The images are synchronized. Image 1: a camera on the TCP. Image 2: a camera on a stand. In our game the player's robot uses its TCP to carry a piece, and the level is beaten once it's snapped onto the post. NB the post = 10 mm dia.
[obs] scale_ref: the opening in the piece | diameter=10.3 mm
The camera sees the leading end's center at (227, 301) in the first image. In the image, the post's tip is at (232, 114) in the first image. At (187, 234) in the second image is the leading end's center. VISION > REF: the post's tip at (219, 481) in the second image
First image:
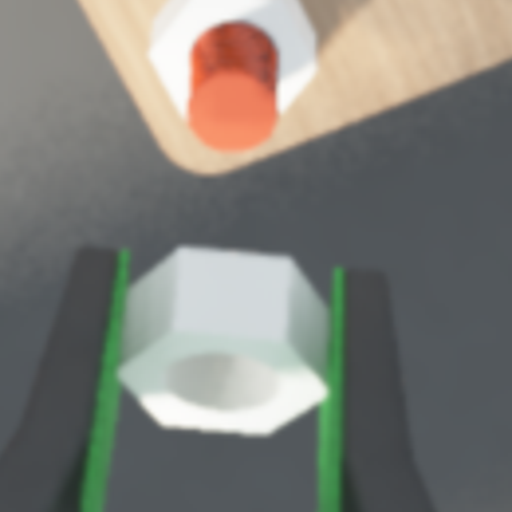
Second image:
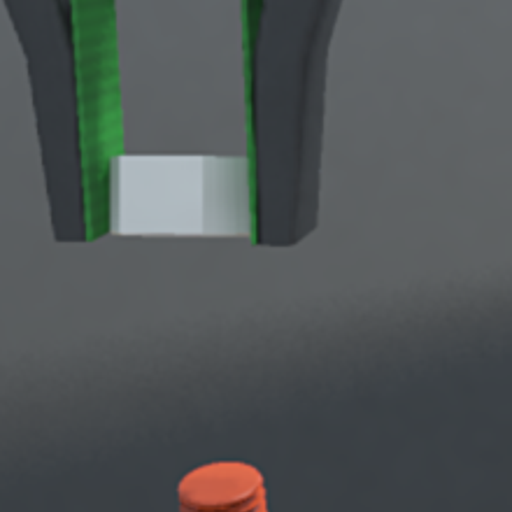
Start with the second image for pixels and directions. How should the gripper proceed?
Swing the piece's tail end 8.7° left and 19.1° toward the camera, pivoting on its leading end. Shift the piece 1 mm left and 2 mm toward the camera. Then guide it straight on.

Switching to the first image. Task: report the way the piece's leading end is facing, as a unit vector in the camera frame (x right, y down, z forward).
[0.07, -0.72, 0.69]

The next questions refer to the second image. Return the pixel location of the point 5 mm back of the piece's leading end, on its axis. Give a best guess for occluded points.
(187, 189)

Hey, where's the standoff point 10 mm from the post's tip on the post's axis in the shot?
(207, 405)

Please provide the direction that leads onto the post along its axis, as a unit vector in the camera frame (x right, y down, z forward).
[0.08, 0.92, 0.39]

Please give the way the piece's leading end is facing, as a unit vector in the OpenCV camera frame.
[-0.01, 1.00, 0.04]

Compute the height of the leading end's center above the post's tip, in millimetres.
30

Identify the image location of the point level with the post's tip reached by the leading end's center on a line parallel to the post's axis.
(224, 473)

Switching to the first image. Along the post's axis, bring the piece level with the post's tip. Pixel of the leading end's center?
(231, 129)

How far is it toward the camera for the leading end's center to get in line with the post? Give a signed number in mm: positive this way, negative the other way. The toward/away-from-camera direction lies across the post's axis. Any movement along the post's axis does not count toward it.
2

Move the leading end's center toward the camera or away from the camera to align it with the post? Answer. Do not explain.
Toward
